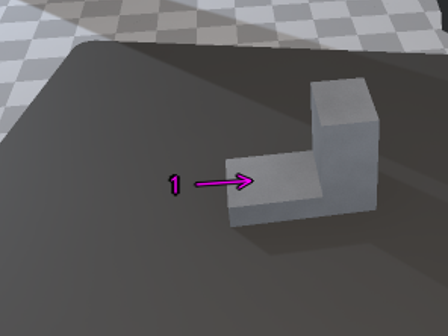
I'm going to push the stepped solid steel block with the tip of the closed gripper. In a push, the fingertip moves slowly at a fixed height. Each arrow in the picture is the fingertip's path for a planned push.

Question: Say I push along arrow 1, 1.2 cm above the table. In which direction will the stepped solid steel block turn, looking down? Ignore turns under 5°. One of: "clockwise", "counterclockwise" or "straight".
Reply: straight
